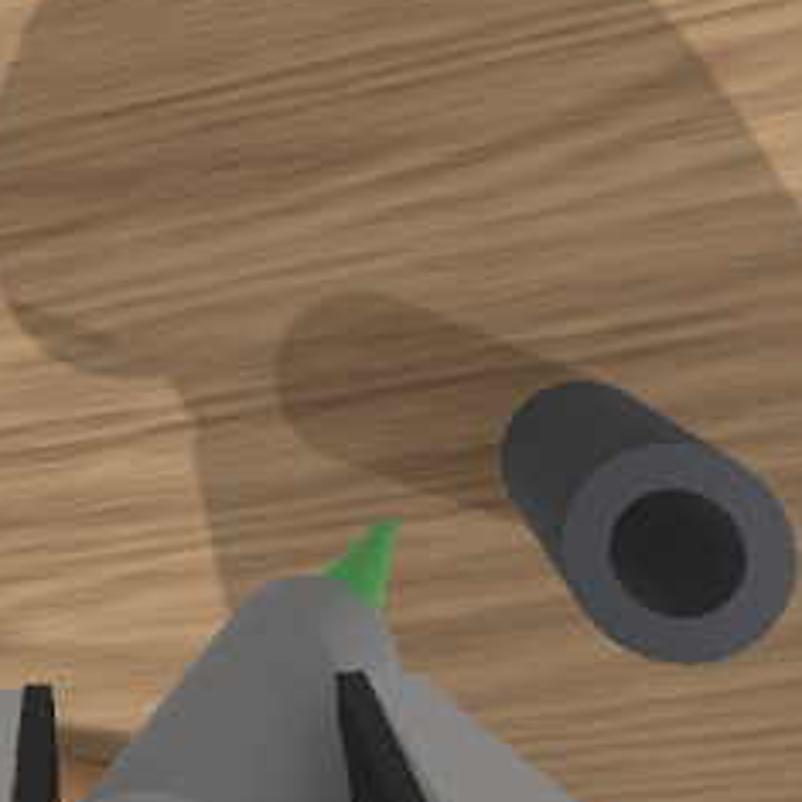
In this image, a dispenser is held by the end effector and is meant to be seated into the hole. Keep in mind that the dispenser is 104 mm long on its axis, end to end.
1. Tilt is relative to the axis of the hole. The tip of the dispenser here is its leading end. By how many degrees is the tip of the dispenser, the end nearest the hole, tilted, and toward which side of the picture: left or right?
9.0° to the right
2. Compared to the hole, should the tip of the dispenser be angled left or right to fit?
Left.
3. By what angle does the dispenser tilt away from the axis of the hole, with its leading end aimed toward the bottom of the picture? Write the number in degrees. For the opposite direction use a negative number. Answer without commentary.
-0.8
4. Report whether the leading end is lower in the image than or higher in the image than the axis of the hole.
Higher
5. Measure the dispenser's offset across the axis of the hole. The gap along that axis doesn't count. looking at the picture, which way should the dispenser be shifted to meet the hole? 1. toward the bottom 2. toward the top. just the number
1
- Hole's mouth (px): [677, 553]
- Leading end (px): [388, 524]
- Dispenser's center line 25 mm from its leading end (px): [359, 576]
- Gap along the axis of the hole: 6 mm
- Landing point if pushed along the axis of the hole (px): [386, 514]
